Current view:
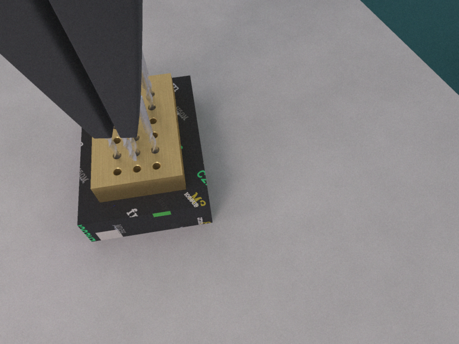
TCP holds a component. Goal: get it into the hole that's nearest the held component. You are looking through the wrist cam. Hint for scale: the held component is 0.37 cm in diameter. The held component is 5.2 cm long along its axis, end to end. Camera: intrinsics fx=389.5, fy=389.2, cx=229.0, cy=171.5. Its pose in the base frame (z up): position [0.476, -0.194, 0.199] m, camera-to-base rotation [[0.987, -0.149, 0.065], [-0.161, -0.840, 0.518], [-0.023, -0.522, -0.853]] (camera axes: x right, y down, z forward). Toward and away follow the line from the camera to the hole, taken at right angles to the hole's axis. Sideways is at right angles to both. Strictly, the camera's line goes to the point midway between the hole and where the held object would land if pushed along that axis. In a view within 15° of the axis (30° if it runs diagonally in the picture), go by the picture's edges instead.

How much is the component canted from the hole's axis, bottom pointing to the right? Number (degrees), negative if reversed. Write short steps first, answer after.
Bottom at (133, 158)
10 mm back along its center line: (128, 147)
If it were straight, that would be at (128, 146)
The difference has a component of 0.6 px to the left
At about 2.27 px/mm, that's 0.6 / 2.27 = 0.3 mm
Its tail end leans asin(0.3 / 10) = 2° that way, so its bottom points to the right
Answer: 2
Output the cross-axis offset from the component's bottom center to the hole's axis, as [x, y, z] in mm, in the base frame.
[-0.6, 0.5, 0.0]
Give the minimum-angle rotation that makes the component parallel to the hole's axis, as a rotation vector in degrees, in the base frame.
[-3, 1, 0]
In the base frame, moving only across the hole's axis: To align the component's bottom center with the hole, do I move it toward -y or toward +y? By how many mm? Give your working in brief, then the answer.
Move to the right ≈ -0.4 mm, along [0.96, 0.28, 0.00]
Move further from the camera ≈ 0.7 mm, along [-0.28, 0.96, 0.00]
y: -0.4 × 0.28 + 0.7 × 0.96 = 0.6 mm
Answer: +y, 0.6 mm
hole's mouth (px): (136, 168)
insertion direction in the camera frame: [0.02, 0.52, 0.85]
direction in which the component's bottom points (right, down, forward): [0.02, 0.47, 0.88]
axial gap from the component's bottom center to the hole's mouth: 9.5 mm
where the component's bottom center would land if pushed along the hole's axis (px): (138, 169)
